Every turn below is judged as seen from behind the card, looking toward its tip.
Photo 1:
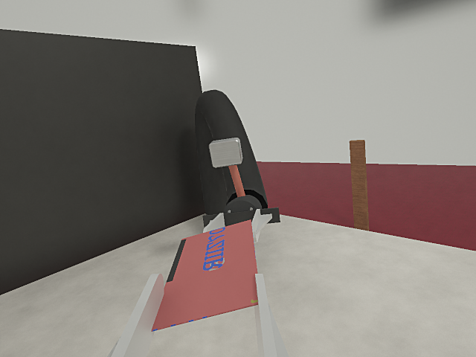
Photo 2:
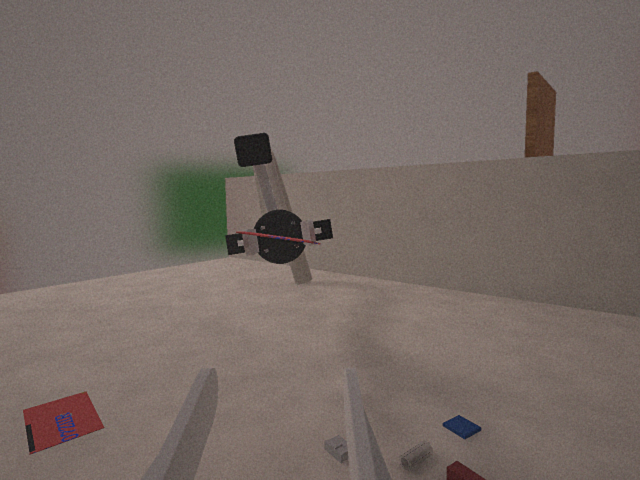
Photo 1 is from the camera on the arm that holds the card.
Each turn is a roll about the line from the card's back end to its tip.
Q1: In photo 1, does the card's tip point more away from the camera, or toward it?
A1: away
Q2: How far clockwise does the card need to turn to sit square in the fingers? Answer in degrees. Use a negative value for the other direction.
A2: 17.0
